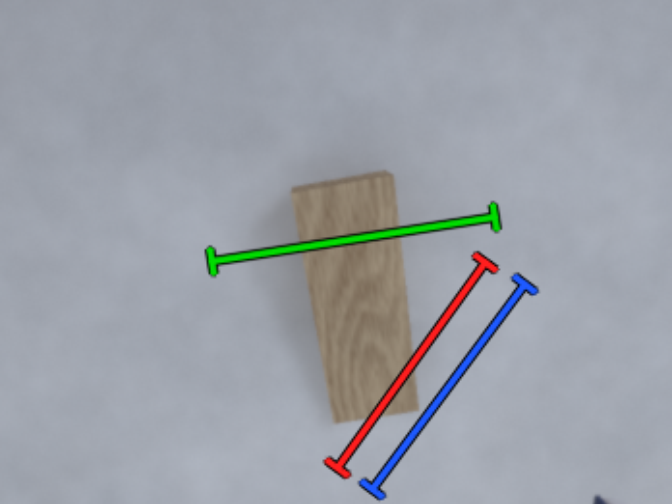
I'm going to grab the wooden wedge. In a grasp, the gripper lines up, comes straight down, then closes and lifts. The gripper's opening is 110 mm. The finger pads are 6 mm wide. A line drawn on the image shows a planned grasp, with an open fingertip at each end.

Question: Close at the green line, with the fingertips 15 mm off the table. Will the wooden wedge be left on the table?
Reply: No.
